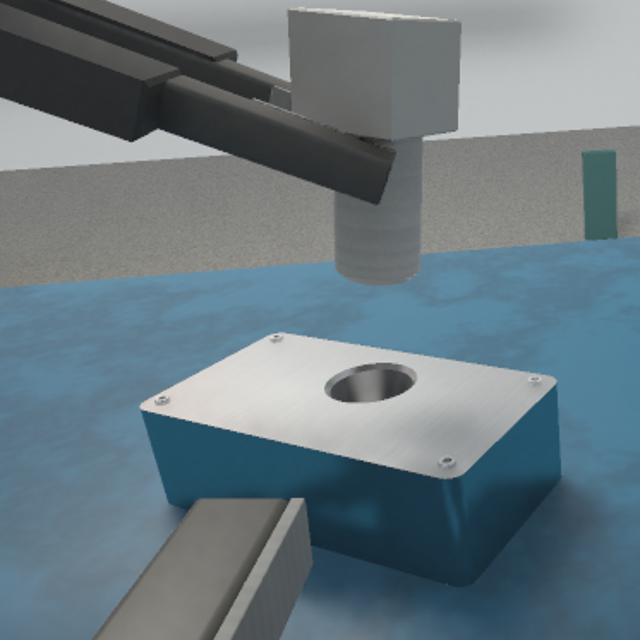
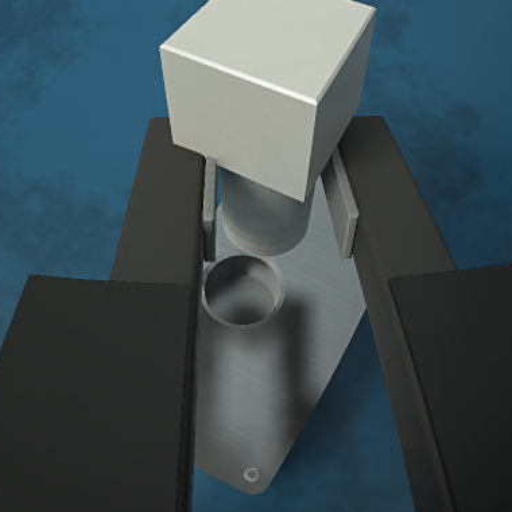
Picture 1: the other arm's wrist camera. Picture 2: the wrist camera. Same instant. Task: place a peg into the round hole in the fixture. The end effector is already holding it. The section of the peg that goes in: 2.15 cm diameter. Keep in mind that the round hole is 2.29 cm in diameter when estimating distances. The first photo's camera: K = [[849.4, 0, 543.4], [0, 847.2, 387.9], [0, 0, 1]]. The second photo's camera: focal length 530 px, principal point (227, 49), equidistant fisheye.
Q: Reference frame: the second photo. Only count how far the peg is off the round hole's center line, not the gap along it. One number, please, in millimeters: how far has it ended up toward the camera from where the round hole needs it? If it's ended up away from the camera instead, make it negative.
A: -7.5 mm
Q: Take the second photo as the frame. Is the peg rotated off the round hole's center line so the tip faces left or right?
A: right
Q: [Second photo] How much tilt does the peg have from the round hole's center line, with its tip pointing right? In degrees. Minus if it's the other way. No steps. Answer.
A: 3
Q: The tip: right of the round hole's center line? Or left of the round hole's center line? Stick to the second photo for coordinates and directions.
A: right
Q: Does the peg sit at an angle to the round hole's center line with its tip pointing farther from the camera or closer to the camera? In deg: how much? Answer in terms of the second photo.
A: closer, 7°
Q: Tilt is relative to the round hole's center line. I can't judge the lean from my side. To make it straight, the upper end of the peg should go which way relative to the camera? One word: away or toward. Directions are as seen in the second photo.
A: toward
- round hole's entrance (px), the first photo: (371, 382)
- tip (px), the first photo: (378, 275)
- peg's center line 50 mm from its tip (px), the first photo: (377, 69)
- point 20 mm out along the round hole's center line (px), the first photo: (360, 315)
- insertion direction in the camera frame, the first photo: [0.05, 0.89, 0.44]
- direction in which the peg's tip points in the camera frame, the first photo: [-0.08, 0.91, 0.41]
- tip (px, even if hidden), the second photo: (265, 223)
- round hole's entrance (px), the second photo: (242, 287)
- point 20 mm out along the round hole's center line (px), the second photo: (244, 265)
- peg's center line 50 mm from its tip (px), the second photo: (272, 76)
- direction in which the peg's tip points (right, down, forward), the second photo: [0.03, 0.78, 0.63]
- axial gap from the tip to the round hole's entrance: 32.6 mm
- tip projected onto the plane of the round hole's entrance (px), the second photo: (258, 266)
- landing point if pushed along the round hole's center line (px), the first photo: (394, 388)
